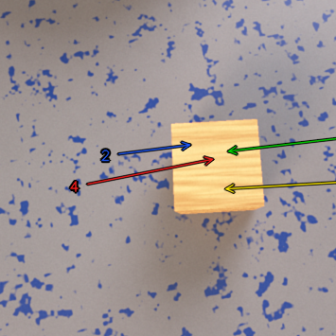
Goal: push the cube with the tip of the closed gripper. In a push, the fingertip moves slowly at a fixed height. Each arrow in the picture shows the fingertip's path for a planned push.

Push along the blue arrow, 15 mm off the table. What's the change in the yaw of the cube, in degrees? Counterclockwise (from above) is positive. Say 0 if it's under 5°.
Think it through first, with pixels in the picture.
The push goes from [118, 154] to [189, 144].
In the picture, it goes mostly right.
The center of mass is at [216, 170].
The push's line passes above the center of mass.
Pushing right, above the center of mass, turns it clockwise.
Answer: -31
